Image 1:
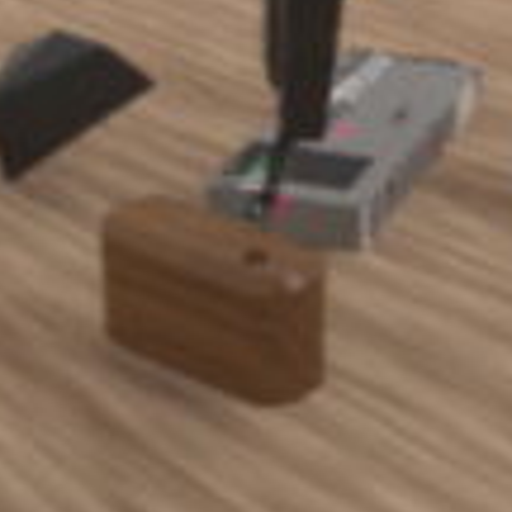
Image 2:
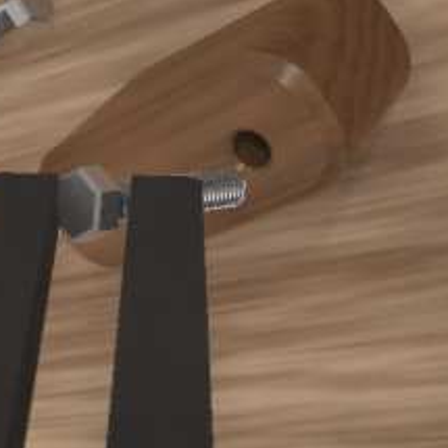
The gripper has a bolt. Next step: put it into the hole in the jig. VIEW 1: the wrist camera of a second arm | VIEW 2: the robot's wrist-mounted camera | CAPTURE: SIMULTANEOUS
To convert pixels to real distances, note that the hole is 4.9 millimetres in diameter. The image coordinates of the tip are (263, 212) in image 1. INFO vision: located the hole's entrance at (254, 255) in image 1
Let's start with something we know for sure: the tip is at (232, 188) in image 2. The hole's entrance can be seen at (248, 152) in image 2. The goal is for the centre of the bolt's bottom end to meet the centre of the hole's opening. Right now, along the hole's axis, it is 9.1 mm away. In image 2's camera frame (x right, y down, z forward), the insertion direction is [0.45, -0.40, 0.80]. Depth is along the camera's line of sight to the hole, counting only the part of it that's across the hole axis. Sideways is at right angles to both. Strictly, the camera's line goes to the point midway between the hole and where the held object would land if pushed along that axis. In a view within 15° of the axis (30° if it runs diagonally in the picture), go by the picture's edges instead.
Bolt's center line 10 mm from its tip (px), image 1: (279, 154)
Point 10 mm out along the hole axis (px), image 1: (253, 202)
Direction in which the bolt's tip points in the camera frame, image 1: [-0.26, 0.96, 0.00]
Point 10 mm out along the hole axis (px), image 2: (209, 197)
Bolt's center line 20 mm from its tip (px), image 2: (92, 203)
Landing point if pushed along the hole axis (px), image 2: (267, 147)
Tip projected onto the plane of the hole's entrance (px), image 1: (264, 260)
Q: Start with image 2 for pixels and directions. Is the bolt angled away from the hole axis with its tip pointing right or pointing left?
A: Right
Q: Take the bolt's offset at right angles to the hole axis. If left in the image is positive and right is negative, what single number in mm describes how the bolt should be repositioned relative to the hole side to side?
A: +1.2 mm
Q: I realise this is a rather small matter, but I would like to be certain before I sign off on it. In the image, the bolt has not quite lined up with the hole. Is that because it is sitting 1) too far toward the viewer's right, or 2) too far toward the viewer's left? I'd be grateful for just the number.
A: 1
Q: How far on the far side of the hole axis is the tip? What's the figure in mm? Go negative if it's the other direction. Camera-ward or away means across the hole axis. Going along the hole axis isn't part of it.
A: -2.3
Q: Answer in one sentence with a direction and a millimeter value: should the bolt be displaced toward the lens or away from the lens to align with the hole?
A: It should be displaced 2.3 mm away from the lens.
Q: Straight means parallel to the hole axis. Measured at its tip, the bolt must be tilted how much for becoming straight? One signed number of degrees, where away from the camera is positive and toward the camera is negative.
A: -7.9°
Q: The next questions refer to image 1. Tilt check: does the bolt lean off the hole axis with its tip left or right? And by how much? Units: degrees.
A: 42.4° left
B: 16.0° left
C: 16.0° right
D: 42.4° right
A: B
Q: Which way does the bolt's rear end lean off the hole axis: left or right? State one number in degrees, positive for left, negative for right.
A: -16.0
